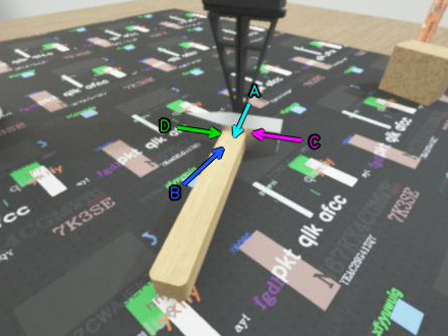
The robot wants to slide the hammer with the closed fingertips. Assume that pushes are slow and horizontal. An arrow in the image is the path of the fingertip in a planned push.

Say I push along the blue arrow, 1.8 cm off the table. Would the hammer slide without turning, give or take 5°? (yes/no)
no
